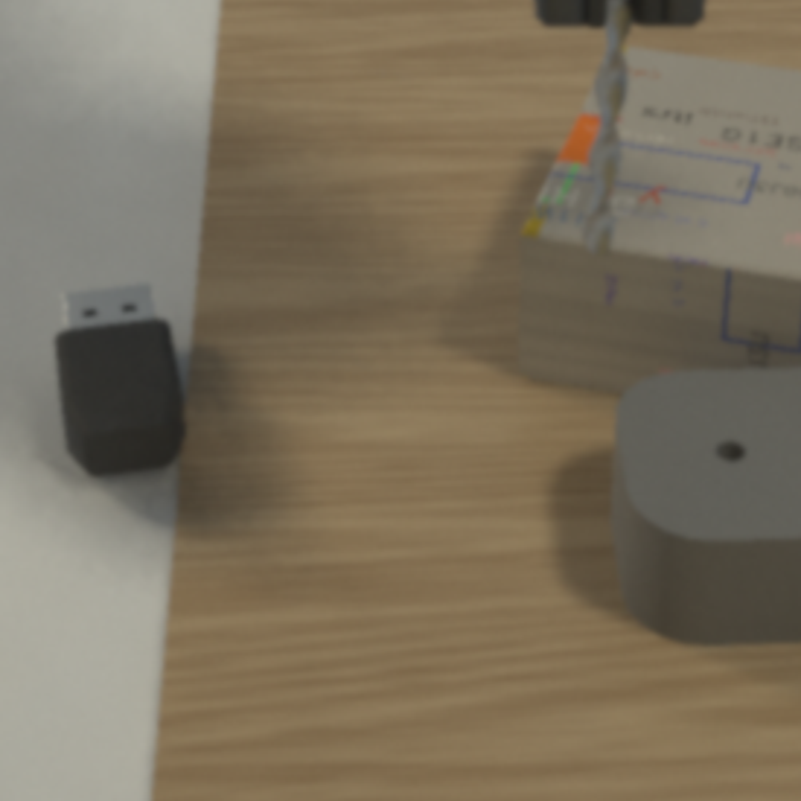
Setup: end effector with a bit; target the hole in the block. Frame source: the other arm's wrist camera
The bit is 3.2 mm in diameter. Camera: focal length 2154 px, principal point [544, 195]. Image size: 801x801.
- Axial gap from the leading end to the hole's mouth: 44.6 mm
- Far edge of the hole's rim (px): [731, 441]
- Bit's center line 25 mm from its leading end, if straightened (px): [605, 23]
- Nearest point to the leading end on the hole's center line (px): [758, 128]
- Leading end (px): [596, 248]

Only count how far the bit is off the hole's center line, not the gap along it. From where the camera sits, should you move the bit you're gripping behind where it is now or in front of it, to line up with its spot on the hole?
Behind

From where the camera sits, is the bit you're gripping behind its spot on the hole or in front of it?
In front
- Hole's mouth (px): [730, 451]
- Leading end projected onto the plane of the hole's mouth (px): [583, 587]
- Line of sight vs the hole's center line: 51.2°
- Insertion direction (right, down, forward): [-0.02, 0.84, 0.54]
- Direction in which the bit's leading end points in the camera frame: [-0.06, 0.85, 0.53]

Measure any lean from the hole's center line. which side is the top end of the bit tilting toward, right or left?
right

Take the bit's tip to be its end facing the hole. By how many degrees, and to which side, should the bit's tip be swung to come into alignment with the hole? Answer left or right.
2.4 degrees, right
